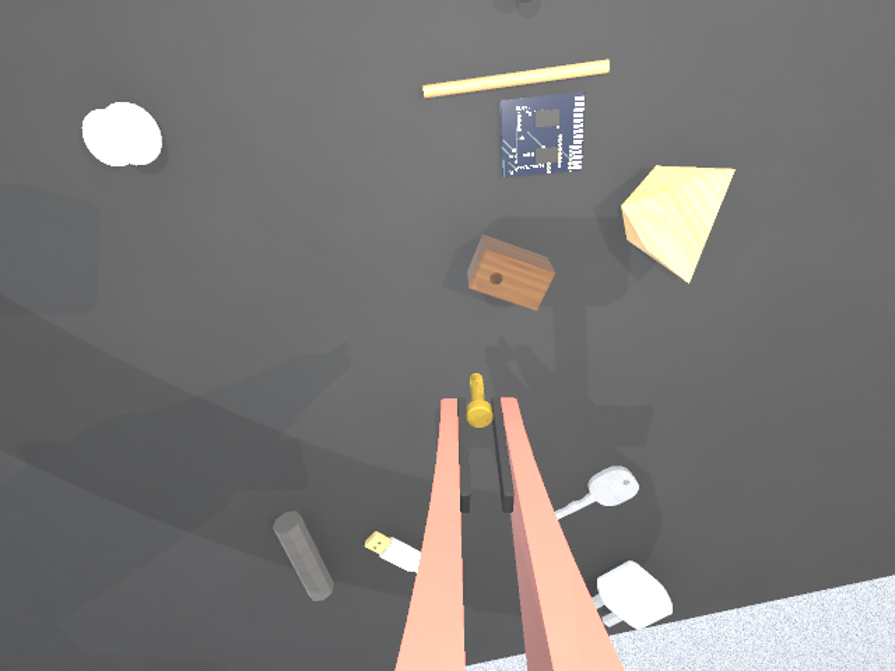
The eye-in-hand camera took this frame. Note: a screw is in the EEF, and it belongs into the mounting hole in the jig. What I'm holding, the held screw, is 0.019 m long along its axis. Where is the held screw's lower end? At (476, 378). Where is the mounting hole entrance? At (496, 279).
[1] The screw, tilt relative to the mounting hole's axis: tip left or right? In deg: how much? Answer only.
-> 1 deg right
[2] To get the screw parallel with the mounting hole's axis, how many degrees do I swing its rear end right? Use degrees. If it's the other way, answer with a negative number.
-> 1
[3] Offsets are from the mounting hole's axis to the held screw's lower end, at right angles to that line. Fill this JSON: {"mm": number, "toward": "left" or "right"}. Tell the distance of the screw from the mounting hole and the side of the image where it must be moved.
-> {"mm": 13, "toward": "right"}
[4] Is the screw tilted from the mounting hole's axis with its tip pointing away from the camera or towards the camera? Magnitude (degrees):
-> 3 deg towards
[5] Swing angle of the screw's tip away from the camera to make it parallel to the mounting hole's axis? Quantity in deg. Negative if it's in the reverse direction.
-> 3
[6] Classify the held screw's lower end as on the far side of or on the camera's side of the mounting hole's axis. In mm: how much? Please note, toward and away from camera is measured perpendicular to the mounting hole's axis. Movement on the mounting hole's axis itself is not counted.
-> 4 mm to the far side
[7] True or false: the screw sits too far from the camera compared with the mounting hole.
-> True
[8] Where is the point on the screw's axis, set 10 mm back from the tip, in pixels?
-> (477, 397)
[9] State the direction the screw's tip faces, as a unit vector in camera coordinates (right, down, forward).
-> [0.02, -0.53, 0.85]
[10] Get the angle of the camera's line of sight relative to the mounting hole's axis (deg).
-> 22
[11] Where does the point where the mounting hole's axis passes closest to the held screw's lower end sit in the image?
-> (516, 361)
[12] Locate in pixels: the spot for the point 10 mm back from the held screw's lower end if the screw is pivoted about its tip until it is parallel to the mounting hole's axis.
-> (478, 396)
